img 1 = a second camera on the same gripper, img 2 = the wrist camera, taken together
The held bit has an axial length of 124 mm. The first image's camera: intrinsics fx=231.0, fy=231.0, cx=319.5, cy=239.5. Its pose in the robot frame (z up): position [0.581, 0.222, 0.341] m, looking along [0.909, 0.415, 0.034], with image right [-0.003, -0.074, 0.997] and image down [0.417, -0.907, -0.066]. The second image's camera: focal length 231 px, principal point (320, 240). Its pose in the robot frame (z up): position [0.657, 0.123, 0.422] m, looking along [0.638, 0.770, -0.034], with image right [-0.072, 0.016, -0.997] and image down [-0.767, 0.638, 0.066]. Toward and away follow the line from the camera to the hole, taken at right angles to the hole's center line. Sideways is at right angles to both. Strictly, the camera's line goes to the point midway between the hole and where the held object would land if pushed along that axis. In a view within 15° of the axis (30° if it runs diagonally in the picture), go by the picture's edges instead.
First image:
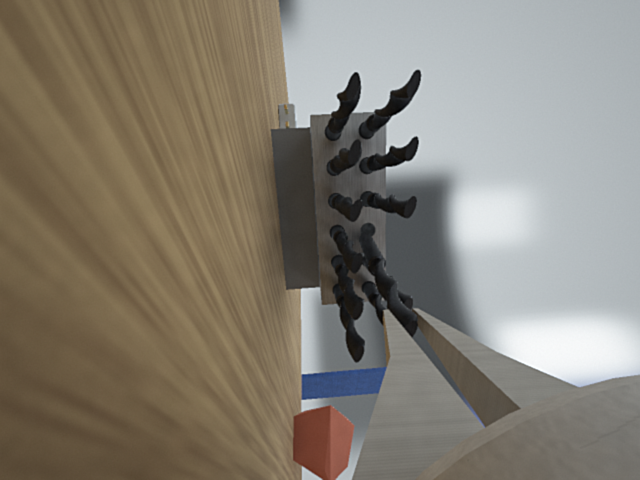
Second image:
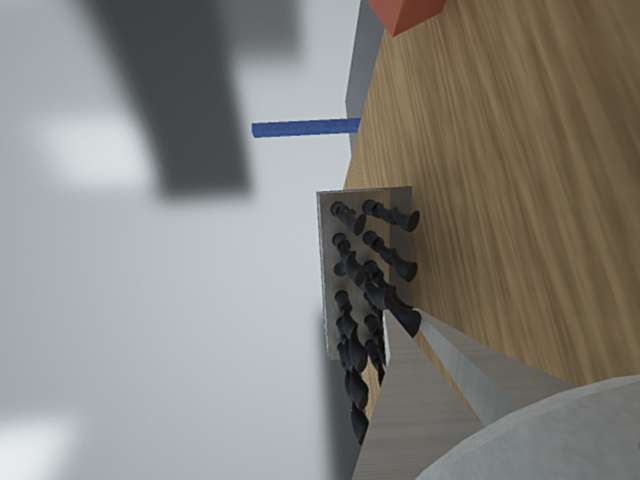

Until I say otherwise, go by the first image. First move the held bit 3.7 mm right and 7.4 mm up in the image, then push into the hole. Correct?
No. Tilt the held bit's back end 4.6 degrees right and 6.3 degrees up in the image, pivoting on its leading end. Then make that move, and guide it straight in.
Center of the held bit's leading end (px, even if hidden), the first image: (365, 239)
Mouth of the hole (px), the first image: (368, 230)
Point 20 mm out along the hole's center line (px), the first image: (373, 234)
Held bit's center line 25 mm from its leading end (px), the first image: (370, 248)
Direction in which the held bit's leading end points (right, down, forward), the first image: [0.03, -0.33, 0.94]
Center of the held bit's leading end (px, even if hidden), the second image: (345, 264)
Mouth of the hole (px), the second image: (340, 269)
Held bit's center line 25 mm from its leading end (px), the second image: (352, 270)
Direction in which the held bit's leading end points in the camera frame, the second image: [-0.13, -0.11, 0.99]
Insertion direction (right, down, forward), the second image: [-0.05, -0.22, 0.97]
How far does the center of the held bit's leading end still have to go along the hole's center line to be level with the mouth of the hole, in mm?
Unclear from this far: roughly 0 to 10 mm. A closer look would settle it.
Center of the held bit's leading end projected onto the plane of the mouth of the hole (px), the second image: (344, 262)
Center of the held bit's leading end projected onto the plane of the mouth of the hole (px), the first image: (363, 237)
